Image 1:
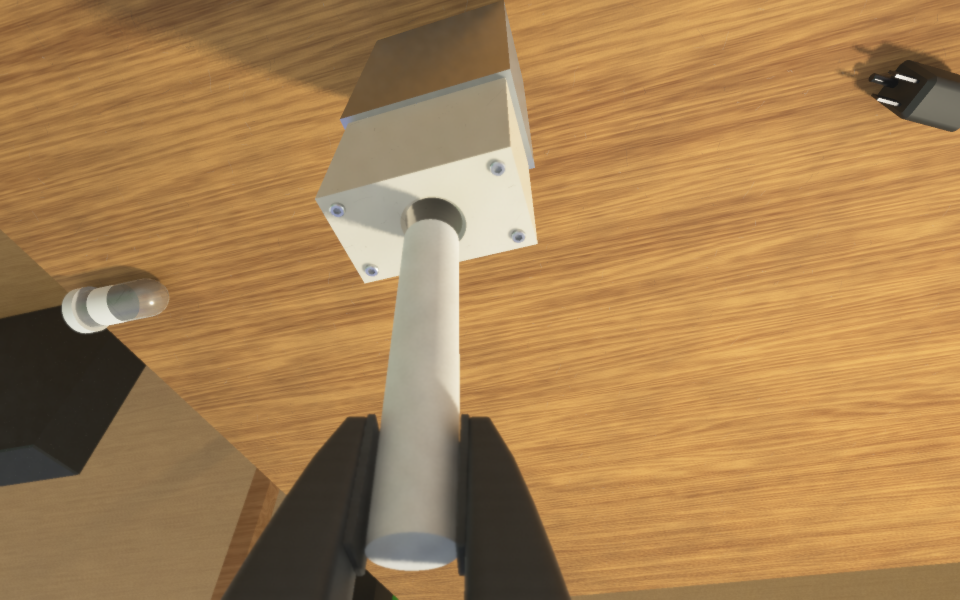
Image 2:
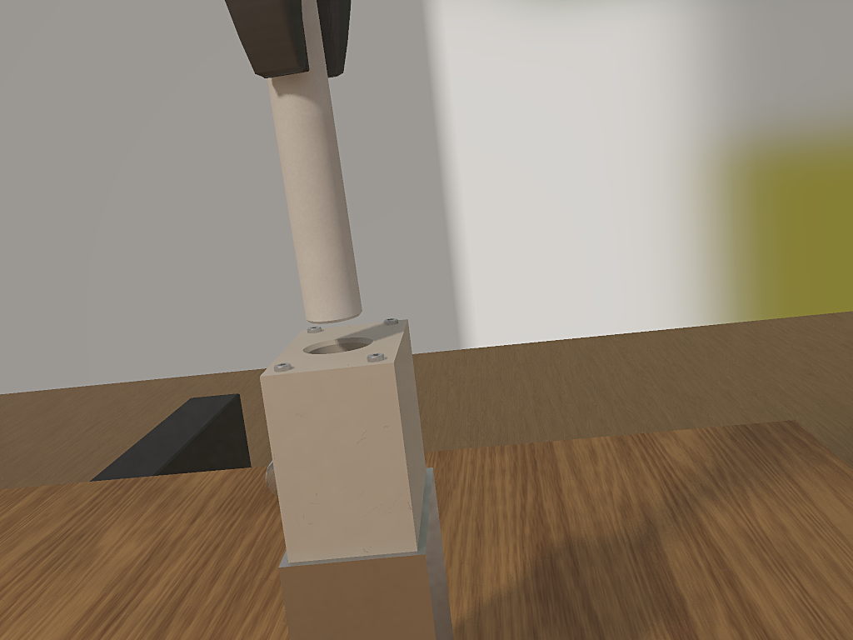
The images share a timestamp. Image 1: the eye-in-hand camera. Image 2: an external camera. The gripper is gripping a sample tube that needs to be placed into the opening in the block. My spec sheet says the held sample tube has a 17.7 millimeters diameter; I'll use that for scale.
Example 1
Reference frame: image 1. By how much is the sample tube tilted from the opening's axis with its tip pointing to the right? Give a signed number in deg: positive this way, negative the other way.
-2
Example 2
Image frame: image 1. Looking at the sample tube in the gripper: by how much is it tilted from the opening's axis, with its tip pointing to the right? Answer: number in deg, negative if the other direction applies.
-2
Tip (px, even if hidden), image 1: (431, 240)
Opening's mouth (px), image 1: (433, 224)
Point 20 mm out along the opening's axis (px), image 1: (428, 261)
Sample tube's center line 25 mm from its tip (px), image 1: (428, 291)
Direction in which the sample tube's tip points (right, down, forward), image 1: [-0.04, -0.68, 0.73]
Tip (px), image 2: (334, 317)
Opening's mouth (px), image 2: (338, 345)
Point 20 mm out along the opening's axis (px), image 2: (329, 282)
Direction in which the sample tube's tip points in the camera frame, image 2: [0.13, 0.97, 0.22]
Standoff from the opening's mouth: 9.0 mm
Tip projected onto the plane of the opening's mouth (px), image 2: (338, 345)
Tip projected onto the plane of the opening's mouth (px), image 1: (433, 224)
